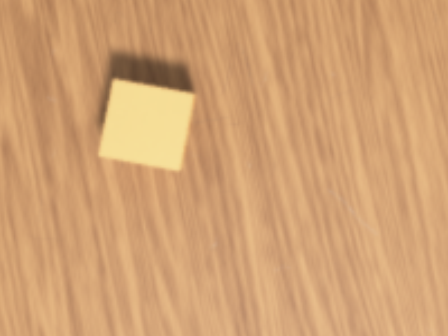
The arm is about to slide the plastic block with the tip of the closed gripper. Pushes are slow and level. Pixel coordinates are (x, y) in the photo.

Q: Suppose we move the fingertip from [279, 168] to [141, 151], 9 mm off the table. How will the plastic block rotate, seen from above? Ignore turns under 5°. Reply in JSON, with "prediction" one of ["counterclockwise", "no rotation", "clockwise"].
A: {"prediction": "clockwise"}

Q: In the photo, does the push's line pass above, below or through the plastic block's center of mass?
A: Below it

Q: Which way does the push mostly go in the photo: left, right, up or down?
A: left
